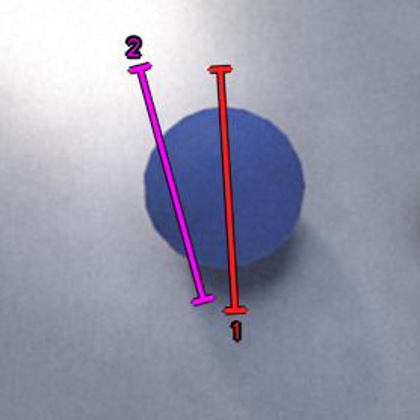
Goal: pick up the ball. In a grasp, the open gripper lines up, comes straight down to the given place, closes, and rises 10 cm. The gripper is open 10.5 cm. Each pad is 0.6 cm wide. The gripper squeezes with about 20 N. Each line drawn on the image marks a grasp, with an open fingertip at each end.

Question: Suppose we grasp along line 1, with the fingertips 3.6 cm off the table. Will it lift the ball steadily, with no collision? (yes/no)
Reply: yes
